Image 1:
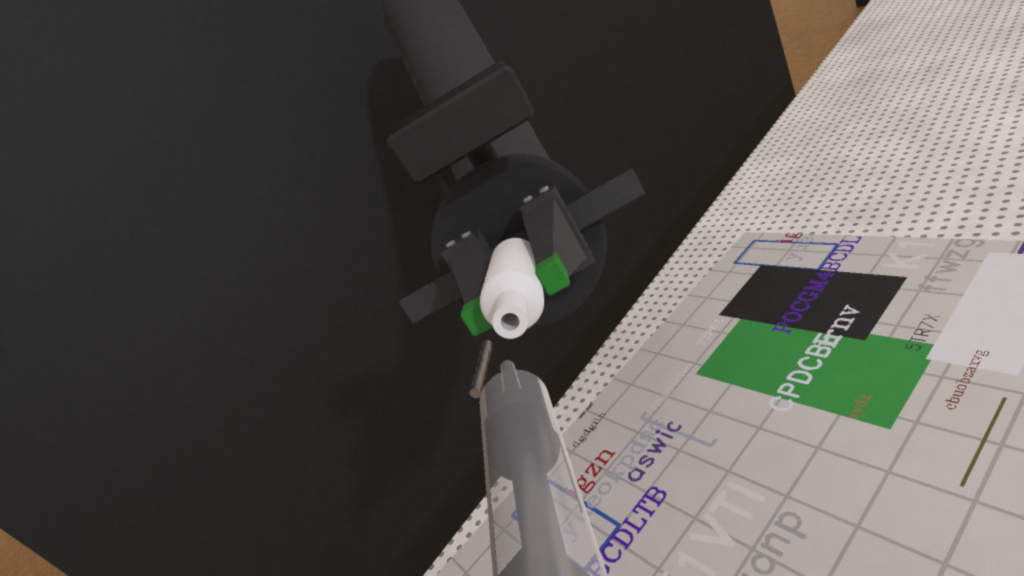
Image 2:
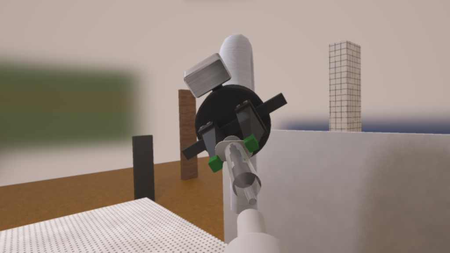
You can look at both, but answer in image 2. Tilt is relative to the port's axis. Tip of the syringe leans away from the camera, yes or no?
No
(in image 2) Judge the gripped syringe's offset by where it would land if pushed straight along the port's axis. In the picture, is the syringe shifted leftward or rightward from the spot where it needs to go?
It's shifted rightward.
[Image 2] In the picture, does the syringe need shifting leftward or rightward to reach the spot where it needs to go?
It needs shifting leftward.
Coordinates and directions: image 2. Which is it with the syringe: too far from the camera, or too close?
Too far from the camera, 4.6 mm.
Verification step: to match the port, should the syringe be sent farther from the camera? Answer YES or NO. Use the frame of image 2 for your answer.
NO
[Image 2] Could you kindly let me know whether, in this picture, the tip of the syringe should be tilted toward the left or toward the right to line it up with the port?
The tip should be tilted toward the left.
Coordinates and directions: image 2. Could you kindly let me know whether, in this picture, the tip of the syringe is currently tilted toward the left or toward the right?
The tip is tilted toward the right.
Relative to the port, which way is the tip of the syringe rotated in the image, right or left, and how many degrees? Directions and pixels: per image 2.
Right, 5.7 degrees
